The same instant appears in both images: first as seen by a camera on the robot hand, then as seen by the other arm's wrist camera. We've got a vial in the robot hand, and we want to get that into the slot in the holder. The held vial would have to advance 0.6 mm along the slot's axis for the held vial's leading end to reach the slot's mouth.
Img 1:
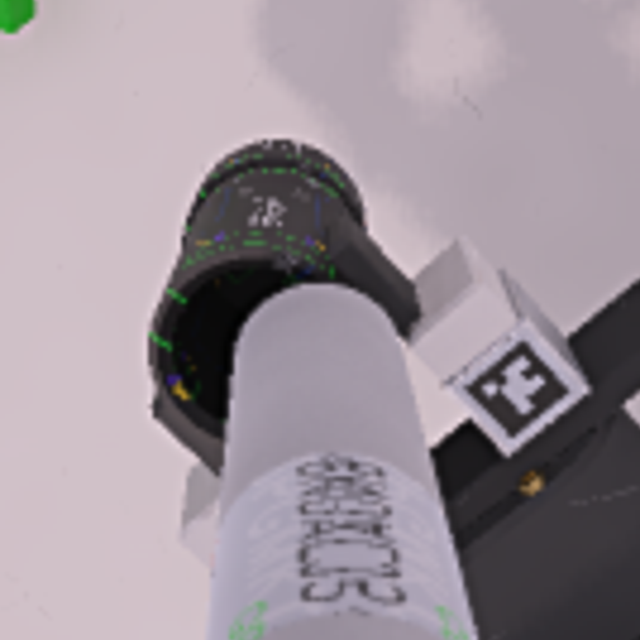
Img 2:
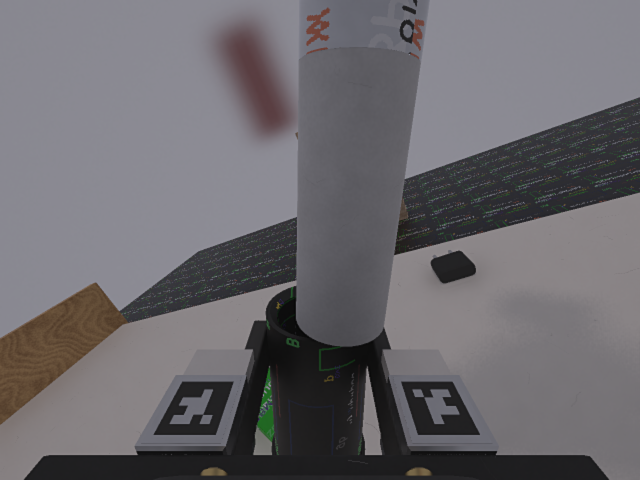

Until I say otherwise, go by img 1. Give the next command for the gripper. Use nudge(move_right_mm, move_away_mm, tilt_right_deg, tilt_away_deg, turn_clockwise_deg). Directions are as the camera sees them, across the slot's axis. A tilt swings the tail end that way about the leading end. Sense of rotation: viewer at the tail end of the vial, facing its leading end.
nudge(-9.6, 0.1, -2, 1, 0)
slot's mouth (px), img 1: (256, 355)
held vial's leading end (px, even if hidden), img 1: (319, 363)
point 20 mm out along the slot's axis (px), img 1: (247, 404)
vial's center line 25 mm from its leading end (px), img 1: (323, 425)
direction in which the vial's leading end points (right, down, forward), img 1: [-0.06, -0.38, 0.92]
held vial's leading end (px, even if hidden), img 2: (339, 318)
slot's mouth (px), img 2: (318, 307)
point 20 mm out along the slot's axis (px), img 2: (317, 248)
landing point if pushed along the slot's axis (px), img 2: (339, 320)
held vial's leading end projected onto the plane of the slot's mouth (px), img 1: (319, 361)

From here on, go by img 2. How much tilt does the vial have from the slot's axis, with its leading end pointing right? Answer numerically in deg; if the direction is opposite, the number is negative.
-2

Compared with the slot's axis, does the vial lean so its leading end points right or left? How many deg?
2° left
